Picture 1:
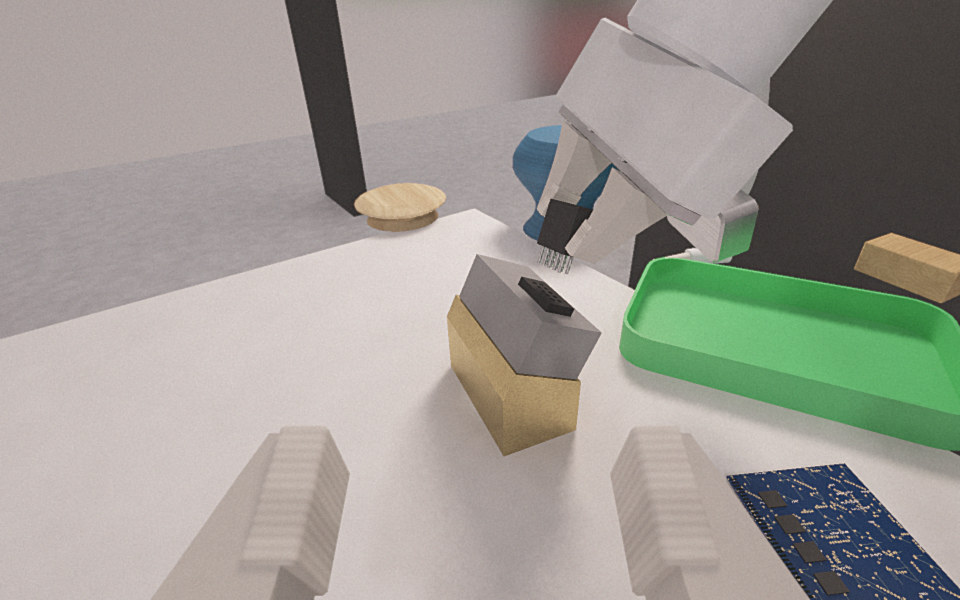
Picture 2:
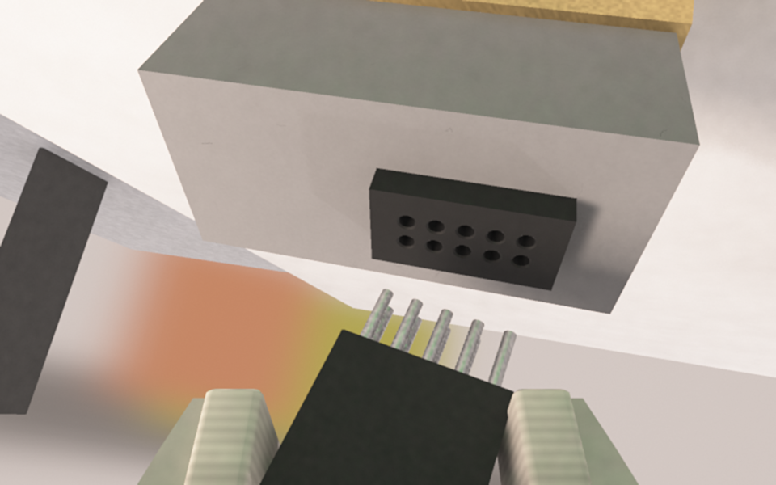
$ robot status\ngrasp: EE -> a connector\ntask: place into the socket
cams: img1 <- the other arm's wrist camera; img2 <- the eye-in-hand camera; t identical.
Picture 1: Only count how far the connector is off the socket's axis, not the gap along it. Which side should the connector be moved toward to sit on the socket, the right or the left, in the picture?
right

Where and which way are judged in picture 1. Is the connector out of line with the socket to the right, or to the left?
left

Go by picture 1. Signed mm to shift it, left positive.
-3 mm

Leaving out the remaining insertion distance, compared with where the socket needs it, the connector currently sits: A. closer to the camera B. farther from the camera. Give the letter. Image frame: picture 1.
A

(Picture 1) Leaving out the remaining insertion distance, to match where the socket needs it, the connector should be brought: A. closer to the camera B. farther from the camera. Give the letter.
B

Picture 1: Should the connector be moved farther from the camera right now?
Yes

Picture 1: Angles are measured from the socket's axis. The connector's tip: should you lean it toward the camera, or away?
away

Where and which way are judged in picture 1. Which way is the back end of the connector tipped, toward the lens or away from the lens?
Away from the lens

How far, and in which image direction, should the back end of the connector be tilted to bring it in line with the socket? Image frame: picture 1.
8° to the right

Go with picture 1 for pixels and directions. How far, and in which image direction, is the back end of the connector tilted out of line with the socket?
8° to the left
